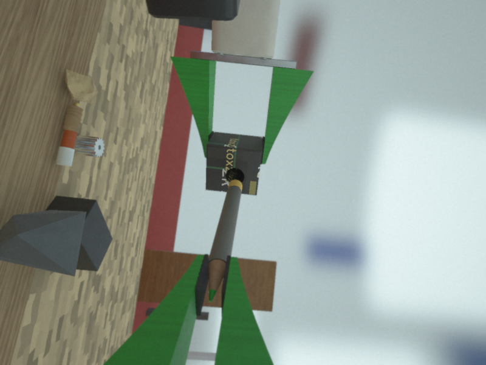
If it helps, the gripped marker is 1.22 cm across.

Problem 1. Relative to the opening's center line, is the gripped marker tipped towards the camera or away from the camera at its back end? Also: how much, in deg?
Towards, 1 degree
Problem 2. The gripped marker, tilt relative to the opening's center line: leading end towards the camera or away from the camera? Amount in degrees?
Away, 1 degree
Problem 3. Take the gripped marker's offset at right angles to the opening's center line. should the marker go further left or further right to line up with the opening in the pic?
further left
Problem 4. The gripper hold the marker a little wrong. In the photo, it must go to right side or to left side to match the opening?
Left side
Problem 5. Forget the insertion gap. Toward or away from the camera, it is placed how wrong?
Too far away from the camera
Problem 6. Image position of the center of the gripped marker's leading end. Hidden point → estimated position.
(235, 185)
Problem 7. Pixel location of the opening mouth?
(234, 176)
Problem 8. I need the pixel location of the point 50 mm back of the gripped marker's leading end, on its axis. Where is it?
(229, 216)
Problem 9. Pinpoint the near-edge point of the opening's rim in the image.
(236, 168)
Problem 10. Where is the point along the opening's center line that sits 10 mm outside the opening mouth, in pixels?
(233, 181)
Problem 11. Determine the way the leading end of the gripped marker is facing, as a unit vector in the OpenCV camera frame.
[0.05, -0.42, 0.91]
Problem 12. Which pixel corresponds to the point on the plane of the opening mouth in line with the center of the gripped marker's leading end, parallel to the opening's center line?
(236, 181)
